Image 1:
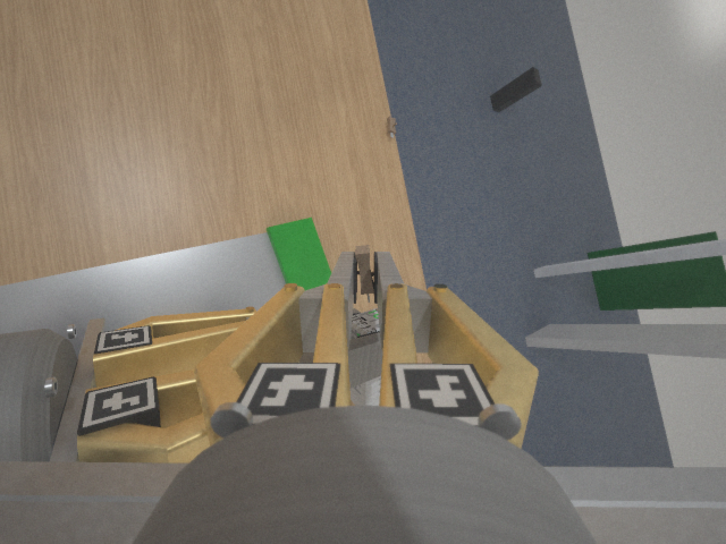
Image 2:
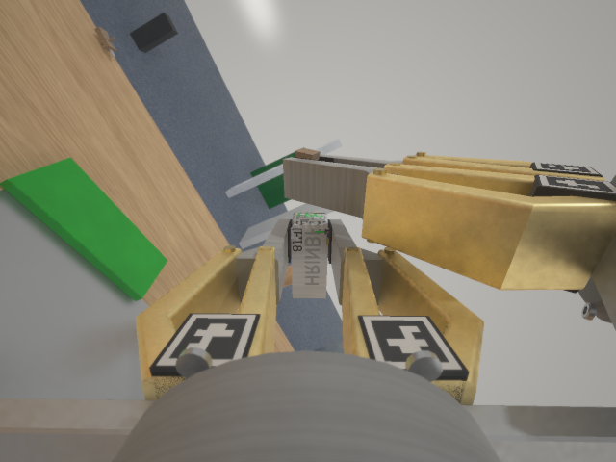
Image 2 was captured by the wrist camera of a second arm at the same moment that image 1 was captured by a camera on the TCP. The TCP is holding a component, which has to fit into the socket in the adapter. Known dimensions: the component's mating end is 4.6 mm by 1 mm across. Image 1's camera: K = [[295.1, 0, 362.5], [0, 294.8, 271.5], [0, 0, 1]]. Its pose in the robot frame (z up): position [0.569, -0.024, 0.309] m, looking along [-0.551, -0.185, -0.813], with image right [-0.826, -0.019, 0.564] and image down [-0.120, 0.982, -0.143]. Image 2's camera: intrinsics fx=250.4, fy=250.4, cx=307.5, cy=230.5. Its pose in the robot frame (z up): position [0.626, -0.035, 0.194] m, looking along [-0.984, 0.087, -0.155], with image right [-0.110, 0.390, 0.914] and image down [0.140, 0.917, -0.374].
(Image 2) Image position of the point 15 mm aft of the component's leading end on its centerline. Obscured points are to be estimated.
(307, 177)
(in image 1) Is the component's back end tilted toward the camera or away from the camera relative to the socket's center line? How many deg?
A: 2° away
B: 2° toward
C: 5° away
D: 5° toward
D
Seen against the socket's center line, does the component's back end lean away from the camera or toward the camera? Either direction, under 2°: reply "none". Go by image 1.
Toward
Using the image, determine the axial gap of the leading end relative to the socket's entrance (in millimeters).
11 mm
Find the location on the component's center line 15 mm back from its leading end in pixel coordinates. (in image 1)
(365, 275)
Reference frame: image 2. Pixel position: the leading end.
(307, 201)
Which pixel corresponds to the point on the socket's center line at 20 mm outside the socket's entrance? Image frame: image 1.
(363, 285)
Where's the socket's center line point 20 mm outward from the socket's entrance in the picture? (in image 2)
(304, 188)
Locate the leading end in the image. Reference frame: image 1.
(368, 300)
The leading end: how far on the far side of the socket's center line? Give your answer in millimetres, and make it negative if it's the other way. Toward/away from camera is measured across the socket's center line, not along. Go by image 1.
0
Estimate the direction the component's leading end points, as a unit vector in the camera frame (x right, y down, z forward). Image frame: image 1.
[0.12, 0.90, 0.42]
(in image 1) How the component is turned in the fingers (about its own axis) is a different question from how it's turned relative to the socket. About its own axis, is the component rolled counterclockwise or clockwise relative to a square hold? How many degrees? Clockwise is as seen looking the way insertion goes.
Hard to tell from this view: probably between 6° clockwise and 32° counterclockwise. A closer look or another angle would help.
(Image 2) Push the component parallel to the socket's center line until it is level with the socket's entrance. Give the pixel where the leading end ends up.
(307, 218)
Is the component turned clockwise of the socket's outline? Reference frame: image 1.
Yes.
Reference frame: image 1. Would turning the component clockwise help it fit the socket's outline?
No.
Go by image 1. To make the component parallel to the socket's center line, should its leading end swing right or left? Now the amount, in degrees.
Left, 7°
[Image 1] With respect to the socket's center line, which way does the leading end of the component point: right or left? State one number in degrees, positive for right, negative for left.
7
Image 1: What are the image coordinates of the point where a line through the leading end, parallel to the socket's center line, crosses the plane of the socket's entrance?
(368, 318)
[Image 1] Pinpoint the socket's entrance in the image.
(363, 318)
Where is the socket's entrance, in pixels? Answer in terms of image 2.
(304, 220)
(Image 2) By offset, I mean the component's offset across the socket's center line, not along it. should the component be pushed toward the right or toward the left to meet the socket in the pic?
toward the left
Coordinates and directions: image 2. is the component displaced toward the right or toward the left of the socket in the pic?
toward the right
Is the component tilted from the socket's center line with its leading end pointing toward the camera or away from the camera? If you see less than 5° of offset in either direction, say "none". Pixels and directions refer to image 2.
Away
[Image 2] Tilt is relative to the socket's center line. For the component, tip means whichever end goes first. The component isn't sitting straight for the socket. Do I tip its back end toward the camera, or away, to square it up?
Away
